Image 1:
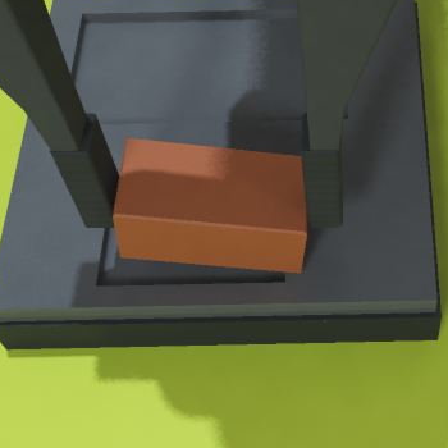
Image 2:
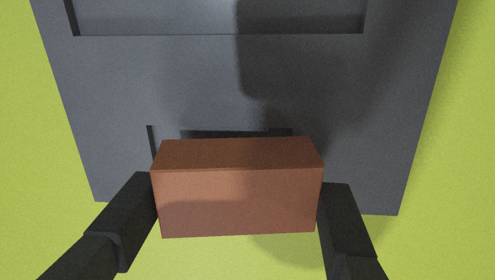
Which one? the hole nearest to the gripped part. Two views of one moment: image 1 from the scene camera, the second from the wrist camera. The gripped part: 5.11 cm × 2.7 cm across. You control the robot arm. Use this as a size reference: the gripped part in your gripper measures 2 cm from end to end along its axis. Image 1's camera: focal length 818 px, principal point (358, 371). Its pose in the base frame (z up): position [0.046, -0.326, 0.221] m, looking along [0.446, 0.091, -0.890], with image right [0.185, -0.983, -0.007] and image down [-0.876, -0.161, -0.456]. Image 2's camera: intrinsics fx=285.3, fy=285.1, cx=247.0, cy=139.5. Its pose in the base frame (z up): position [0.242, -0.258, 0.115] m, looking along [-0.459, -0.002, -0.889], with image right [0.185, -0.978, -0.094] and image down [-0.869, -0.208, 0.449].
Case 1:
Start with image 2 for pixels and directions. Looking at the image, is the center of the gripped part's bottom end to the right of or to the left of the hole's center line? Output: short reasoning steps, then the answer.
Leading end at (237, 169), hole at (220, 162)
Gap along the axis ≈ 5.2 mm
Pushed straight in, it lands at (238, 162)
Its miss has a component of 17.5 px right
Scale that way ≈ 2.56 px/mm
Offset = 17.5 / 2.56 = 6.8 mm
Answer: Right
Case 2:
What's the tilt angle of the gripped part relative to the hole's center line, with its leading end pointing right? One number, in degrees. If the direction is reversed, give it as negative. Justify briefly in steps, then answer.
Leading end at (237, 169)
20 mm back along its center line: (239, 204)
If it were straight, that would be at (229, 203)
The difference has a component of 10.0 px right
At about 3.21 px/mm, that's 10.0 / 3.21 = 3.1 mm
Its rear end leans asin(3.1 / 20) = 9° that way, so its leading end points left
Answer: -9
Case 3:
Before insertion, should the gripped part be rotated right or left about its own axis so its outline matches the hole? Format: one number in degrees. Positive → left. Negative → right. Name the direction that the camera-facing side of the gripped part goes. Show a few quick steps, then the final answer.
Across its leading end, its midline runs from (169, 171) to (302, 167)
Matched to the hole, that would run from (169, 172) to (303, 165)
So it's rolled about 1° right
Answer: 1
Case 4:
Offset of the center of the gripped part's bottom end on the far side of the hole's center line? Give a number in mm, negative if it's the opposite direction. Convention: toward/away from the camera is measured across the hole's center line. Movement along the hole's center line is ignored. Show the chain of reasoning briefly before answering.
Image 2: leading end at (237, 169), hole at (220, 162)
Image 1: leading end at (215, 228), hole at (194, 240)
Let g be the gap along the axis, d the offset away from image 2's camera, and s the offset to the right in image 2
s ≈ 6.8 mm
In image 2 it looks 0.4 mm out along the axis: 0.55 g + 0.84 d - 0.05 s = 0.4
In image 1 it looks 1.8 mm out along the axis: 0.61 g - 0.65 d - 0.45 s = 1.8
Solving: g = 5.2 mm, d = -2.6 mm
Answer: -2.6
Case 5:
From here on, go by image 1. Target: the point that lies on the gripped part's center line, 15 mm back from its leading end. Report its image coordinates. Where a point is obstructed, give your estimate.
(215, 196)
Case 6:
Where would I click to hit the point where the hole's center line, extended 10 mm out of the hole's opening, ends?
(187, 220)
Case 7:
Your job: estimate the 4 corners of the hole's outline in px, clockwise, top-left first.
(108, 201), (287, 197), (285, 282), (95, 286)
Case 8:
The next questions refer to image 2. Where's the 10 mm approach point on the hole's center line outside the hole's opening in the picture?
(215, 176)
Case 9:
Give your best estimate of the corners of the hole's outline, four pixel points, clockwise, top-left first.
(145, 125), (293, 128), (289, 197), (158, 191)
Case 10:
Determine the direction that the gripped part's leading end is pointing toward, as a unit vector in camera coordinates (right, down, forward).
[-0.06, -0.46, 0.88]
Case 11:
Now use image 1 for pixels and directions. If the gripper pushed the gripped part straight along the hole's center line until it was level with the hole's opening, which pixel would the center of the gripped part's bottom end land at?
(218, 238)
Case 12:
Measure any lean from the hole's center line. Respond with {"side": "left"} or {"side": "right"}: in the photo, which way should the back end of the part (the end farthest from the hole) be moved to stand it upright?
{"side": "left"}
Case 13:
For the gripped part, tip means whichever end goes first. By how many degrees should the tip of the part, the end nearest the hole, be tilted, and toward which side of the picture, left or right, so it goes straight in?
8° to the right
